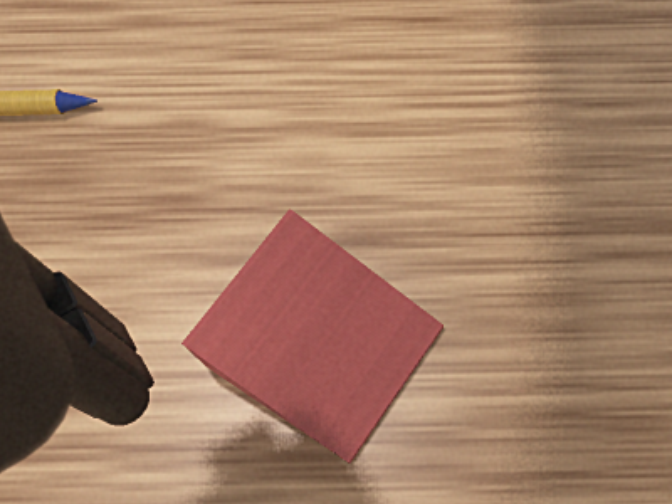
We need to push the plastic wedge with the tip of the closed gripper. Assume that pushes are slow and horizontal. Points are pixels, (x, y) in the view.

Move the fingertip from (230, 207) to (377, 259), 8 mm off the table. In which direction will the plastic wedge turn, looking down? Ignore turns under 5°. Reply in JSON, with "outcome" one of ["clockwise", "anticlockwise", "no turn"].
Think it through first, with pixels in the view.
In the view, it goes mostly right.
The center of mass is at (302, 326).
The push's line passes above the center of mass.
Pushing right, above the center of mass, turns it clockwise.
Answer: {"outcome": "clockwise"}
